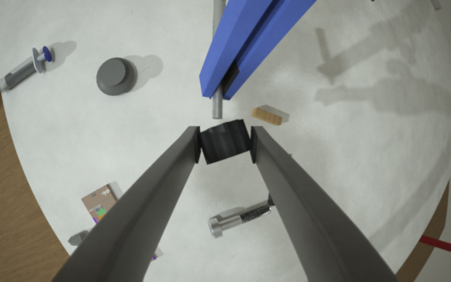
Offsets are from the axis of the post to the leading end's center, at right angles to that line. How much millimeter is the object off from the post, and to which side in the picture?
1.7 mm to the right

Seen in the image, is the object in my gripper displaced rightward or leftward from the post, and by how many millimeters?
Rightward, 1.7 mm

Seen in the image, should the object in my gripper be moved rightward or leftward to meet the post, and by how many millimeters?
Leftward, 1.7 mm

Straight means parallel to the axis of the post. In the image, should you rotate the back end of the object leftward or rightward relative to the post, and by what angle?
Leftward, 19°

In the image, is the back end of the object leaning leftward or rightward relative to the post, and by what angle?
Rightward, 19°

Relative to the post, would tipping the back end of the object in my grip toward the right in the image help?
No
